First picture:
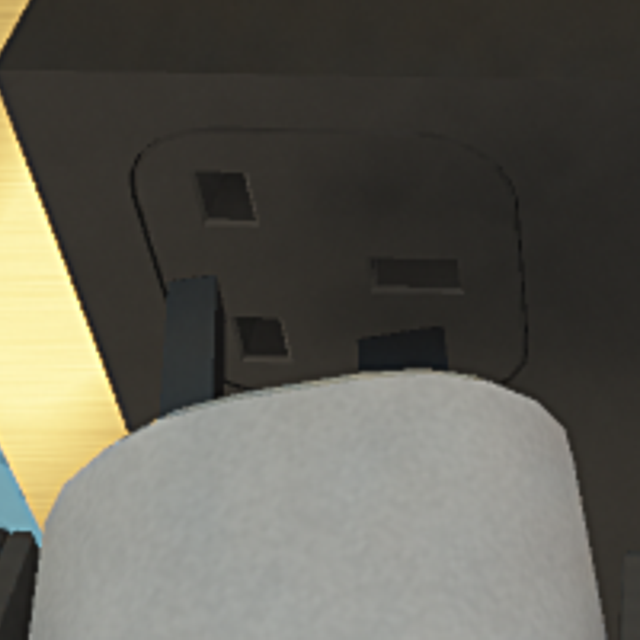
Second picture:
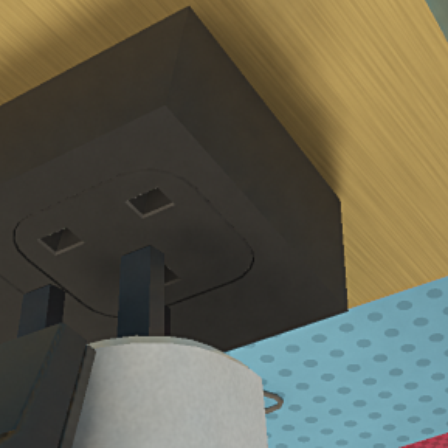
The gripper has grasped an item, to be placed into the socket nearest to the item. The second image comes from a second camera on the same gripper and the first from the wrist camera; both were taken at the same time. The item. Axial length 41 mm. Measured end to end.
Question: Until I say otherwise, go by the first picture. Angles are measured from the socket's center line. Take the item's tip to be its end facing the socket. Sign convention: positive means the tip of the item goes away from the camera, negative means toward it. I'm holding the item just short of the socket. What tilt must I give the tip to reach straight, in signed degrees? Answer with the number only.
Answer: -4
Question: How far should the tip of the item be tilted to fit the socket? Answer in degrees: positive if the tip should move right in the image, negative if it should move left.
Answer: +13°
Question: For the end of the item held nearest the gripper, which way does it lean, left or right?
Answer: right
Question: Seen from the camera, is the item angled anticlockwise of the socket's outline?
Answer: No
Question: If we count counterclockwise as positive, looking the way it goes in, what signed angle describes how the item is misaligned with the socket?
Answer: -2°
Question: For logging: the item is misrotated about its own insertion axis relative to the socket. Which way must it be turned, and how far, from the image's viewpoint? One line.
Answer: counterclockwise 2 degrees
